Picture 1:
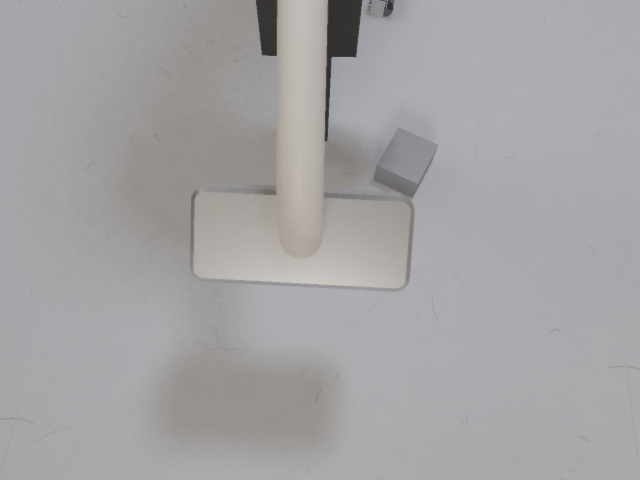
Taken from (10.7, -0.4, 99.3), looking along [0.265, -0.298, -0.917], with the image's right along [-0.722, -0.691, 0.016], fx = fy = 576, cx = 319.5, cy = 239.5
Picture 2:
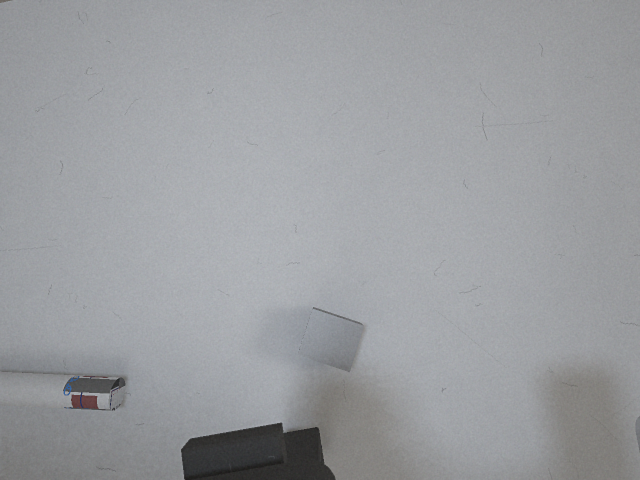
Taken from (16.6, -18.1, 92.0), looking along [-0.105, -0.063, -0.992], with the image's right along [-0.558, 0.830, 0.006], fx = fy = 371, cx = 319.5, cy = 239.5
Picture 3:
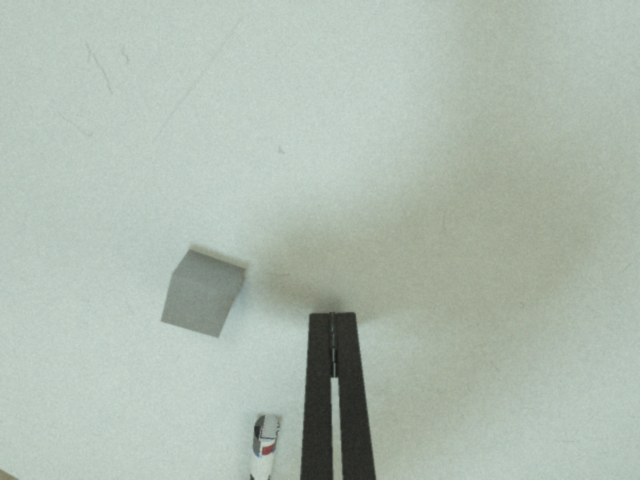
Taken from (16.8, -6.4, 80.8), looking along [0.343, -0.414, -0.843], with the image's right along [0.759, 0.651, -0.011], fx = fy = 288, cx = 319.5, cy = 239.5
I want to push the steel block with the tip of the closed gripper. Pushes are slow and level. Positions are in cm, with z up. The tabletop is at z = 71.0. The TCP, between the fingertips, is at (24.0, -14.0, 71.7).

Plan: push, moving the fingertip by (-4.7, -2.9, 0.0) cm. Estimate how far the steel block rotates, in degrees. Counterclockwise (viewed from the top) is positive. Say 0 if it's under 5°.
-45
